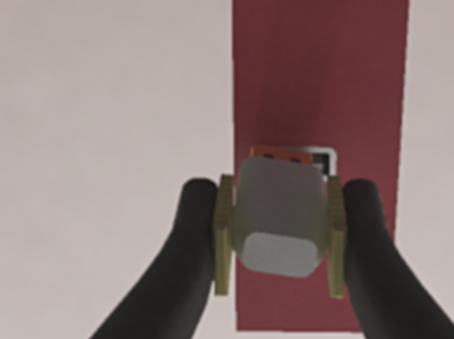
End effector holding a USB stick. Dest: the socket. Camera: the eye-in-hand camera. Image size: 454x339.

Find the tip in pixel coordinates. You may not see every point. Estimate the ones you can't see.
(280,157)
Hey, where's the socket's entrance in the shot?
(298,164)
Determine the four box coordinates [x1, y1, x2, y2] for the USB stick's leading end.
[248, 142, 312, 172]
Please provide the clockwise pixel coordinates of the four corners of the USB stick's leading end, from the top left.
(252,142), (312,152), (308,172), (248,163)
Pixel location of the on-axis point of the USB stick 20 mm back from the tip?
(280,200)
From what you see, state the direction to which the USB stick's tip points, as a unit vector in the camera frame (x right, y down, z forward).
[0.03, -0.41, 0.91]
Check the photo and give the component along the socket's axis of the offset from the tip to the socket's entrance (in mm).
2.4
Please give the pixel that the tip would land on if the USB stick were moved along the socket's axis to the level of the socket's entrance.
(280,153)
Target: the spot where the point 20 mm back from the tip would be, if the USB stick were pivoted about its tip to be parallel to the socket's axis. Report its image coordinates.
(280,198)
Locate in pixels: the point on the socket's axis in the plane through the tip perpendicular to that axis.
(299,168)
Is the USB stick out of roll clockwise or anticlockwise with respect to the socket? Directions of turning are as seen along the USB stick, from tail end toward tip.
clockwise
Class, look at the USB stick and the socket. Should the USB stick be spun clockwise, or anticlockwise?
anticlockwise
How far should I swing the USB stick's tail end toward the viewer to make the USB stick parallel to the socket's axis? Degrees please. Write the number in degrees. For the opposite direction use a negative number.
1.0
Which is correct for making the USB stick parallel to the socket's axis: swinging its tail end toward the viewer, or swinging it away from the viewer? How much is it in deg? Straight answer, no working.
1.0° toward
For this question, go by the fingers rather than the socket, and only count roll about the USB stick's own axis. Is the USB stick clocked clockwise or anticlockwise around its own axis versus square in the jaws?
clockwise
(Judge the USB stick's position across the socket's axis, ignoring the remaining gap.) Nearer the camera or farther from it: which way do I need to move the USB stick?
Farther from it.
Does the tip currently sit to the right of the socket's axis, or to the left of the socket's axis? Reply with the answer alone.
left
